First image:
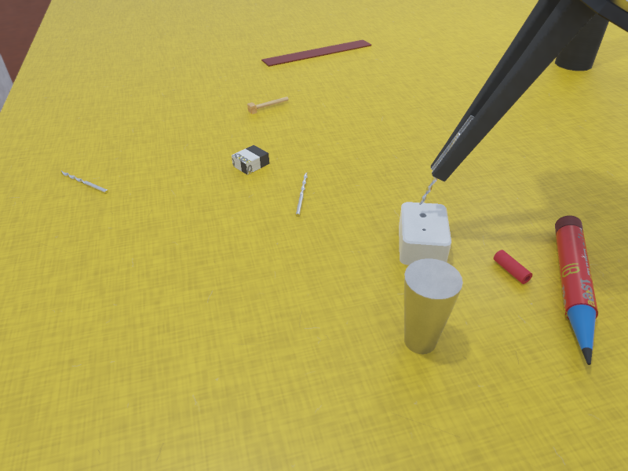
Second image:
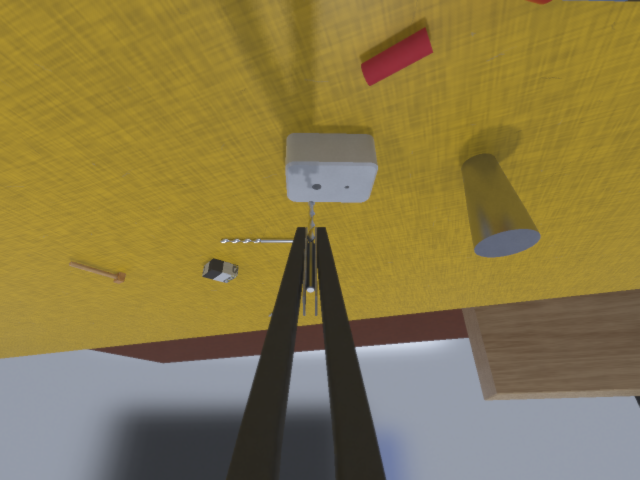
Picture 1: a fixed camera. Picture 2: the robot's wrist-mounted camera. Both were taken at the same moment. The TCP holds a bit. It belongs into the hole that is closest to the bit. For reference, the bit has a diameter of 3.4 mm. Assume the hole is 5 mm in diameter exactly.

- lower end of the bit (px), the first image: [420, 203]
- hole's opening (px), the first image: [422, 215]
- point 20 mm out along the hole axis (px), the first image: [427, 191]
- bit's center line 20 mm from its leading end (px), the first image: [433, 180]
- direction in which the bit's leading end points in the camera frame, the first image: [-0.30, 0.72, 0.63]
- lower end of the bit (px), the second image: [311, 202]
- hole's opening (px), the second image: [316, 186]
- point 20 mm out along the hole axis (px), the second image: [317, 219]
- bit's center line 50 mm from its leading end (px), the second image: [310, 276]
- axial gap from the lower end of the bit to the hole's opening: 8 mm
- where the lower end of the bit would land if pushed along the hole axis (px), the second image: [311, 190]
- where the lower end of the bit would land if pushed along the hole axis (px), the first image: [418, 212]

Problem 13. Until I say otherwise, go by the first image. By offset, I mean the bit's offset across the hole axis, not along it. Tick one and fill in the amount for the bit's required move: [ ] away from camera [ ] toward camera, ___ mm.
Toward camera, 2 mm

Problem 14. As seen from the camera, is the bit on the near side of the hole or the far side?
far

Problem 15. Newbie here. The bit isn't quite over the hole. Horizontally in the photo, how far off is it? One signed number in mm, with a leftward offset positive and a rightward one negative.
+3 mm

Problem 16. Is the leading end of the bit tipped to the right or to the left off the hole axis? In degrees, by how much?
left, 17.7°

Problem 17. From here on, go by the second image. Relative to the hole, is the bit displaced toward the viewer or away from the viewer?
Away from the viewer

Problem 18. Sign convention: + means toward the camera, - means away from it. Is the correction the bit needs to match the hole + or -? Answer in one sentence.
The correction is +.
